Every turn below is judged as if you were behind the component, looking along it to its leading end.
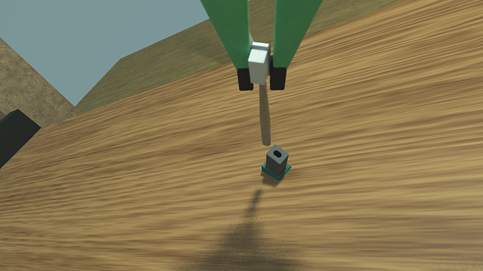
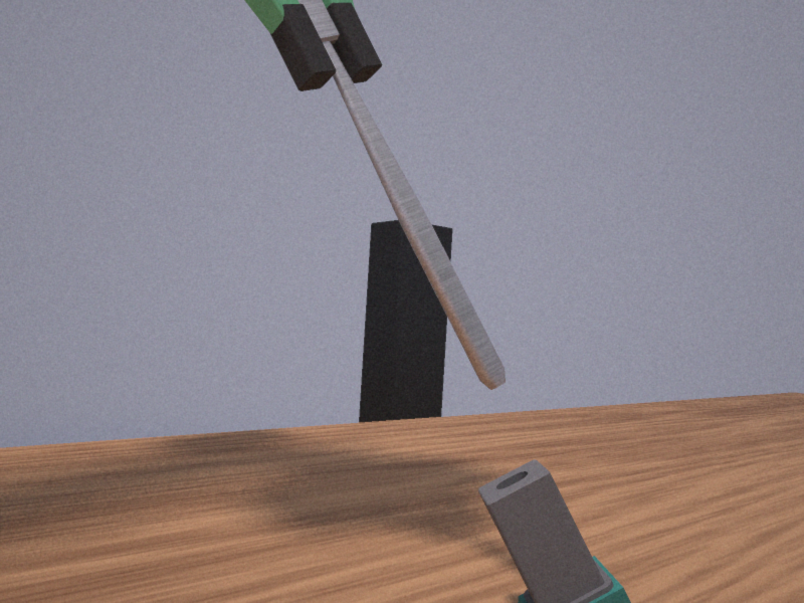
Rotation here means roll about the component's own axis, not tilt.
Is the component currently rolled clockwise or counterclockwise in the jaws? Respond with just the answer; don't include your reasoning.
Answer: clockwise
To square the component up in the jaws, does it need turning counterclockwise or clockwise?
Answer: counterclockwise
